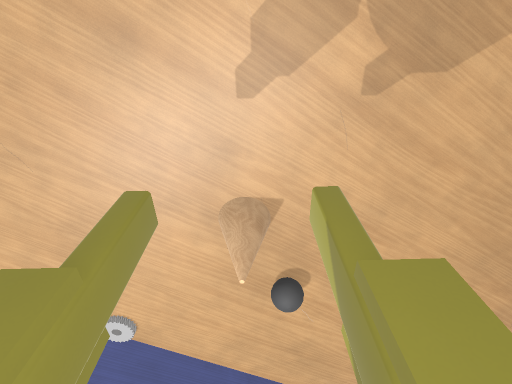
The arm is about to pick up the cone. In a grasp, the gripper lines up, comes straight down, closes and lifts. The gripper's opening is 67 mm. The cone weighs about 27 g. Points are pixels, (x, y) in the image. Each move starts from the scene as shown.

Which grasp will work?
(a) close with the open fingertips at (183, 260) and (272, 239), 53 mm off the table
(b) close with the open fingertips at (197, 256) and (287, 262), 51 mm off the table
(b)

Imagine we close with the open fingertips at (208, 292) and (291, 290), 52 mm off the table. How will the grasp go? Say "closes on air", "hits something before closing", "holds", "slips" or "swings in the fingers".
closes on air

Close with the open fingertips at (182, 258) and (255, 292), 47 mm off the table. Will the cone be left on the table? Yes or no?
Yes
